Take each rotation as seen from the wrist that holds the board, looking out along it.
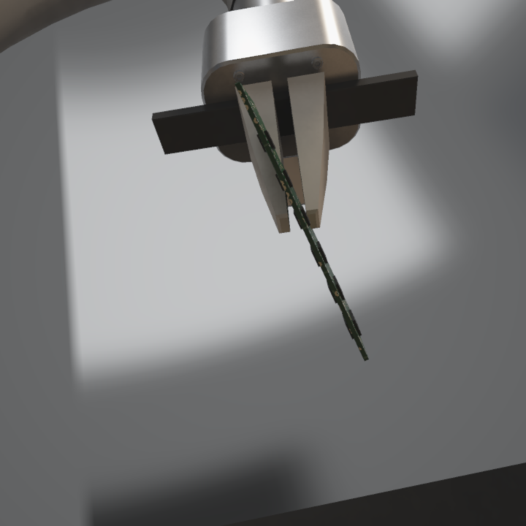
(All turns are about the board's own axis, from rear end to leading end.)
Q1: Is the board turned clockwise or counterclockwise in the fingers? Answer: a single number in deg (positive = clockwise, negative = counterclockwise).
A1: 17
